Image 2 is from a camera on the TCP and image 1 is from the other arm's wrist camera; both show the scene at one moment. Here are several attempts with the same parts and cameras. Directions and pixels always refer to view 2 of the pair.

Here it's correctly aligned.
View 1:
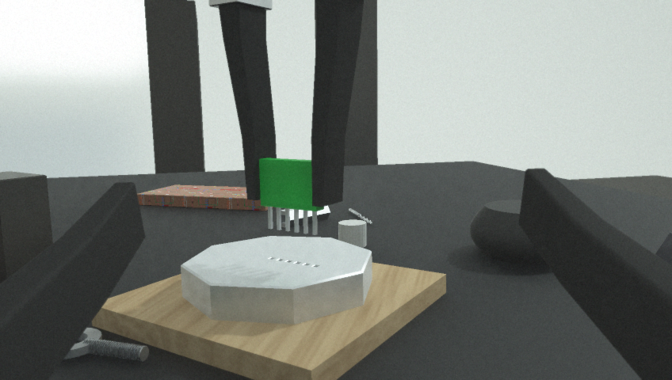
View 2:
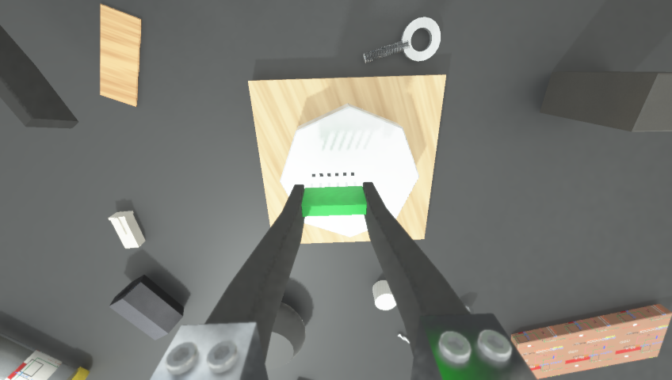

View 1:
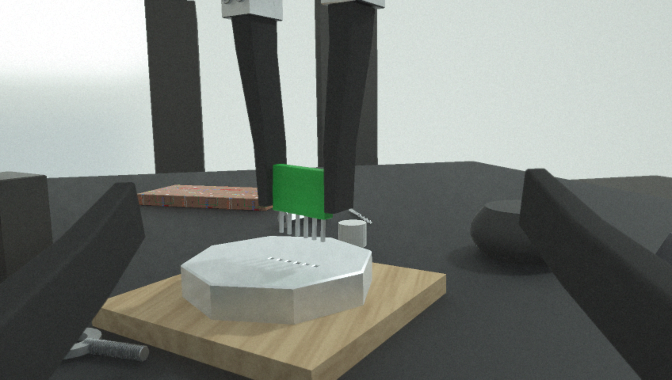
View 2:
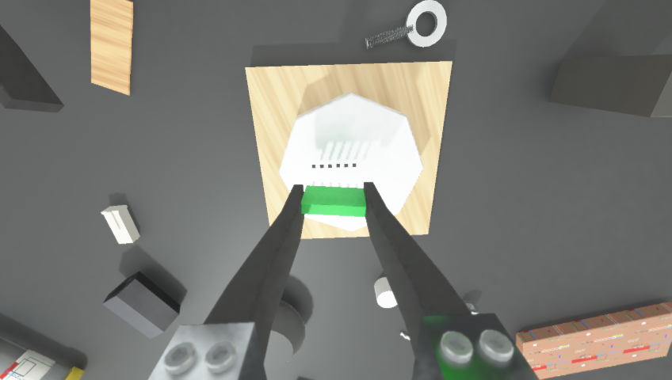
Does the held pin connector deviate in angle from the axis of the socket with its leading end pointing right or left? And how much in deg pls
right, 3 degrees
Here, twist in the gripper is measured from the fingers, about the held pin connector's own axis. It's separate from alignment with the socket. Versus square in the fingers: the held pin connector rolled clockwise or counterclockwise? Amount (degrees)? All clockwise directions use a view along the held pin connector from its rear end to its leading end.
clockwise, 4 degrees
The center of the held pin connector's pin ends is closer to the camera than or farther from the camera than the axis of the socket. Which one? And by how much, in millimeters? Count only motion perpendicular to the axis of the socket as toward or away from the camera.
farther, 7 mm
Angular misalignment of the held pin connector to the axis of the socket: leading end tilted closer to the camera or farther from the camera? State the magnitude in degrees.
0 degrees
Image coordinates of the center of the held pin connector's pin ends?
(335, 183)

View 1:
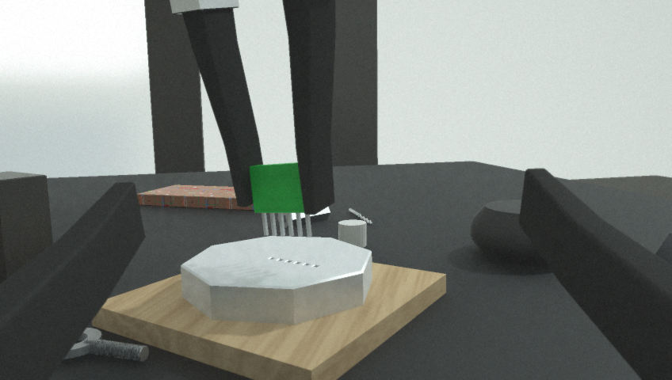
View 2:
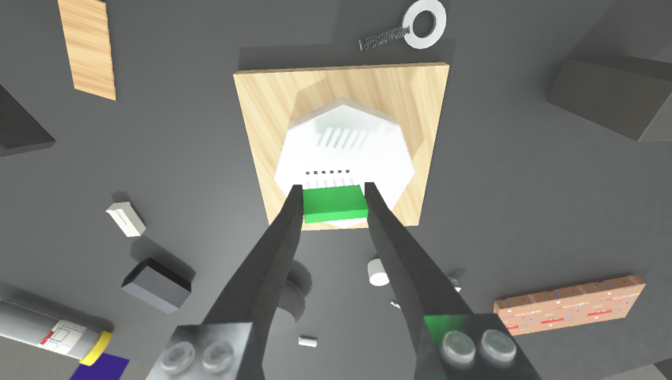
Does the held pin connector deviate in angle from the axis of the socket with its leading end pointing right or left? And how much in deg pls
left, 6 degrees
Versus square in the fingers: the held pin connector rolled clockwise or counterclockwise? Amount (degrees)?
0 degrees
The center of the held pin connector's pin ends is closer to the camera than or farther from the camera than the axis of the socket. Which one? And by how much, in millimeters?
closer, 2 mm
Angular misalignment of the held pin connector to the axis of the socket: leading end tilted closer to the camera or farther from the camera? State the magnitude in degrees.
0 degrees
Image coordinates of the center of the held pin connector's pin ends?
(329, 180)
